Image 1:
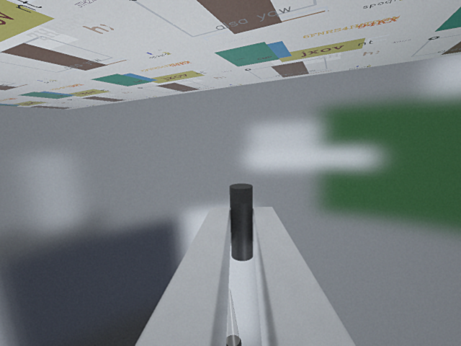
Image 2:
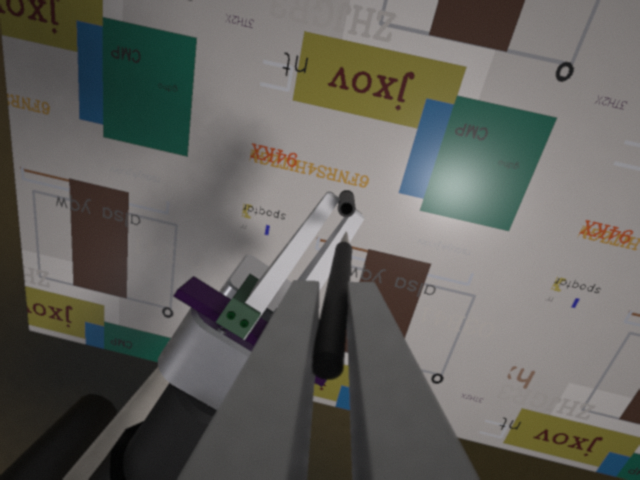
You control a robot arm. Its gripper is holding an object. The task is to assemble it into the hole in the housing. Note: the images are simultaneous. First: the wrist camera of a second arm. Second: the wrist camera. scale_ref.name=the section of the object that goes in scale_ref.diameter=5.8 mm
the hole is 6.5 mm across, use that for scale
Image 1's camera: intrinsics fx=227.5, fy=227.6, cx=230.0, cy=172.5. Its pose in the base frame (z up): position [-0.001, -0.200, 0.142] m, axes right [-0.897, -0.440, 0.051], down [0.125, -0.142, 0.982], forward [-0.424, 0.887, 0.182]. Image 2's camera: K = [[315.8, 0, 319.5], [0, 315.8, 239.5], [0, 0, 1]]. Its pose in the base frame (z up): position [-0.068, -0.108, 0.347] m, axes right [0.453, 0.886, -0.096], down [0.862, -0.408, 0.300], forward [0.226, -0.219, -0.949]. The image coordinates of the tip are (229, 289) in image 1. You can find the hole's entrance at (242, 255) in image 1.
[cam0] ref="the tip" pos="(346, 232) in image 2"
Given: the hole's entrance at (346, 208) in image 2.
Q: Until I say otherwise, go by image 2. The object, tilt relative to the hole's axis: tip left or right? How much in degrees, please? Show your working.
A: Tip at (346, 232)
50 mm back along its center line: (339, 277)
If it were straight, that would be at (346, 278)
The difference has a component of 6.7 px left
At about 3.09 px/mm, that's 6.7 / 3.09 = 2.2 mm
Its rear end leans asin(2.2 / 50) = 3° that way, so its tip points right
Answer: 3° right

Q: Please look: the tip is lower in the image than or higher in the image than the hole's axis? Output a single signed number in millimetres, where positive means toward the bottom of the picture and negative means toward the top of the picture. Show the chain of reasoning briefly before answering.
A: Tip at (346, 232), hole at (346, 208)
Gap along the axis ≈ 9.9 mm
Pushed straight in, it lands at (346, 226)
Its miss has a component of 18.1 px toward the bottom of the picture
Scale that way ≈ 1.95 px/mm
Offset = 18.1 / 1.95 = 9.3 mm
Answer: 9.3

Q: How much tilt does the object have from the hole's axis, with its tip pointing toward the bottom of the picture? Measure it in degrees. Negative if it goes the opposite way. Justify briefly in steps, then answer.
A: Tip at (346, 232)
50 mm back along its center line: (339, 277)
If it were straight, that would be at (346, 278)
The difference has a component of 0.1 px toward the top of the picture
At about 2.81 px/mm, that's 0.1 / 2.81 = 0.0 mm
Its rear end leans asin(0.0 / 50) = 0° that way
Answer: 0
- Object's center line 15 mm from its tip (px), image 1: (231, 323)
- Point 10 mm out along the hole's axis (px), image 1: (242, 277)
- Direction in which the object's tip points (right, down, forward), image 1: [-0.06, -0.99, -0.15]
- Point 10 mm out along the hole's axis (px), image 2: (346, 213)
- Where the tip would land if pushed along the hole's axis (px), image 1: (228, 266)
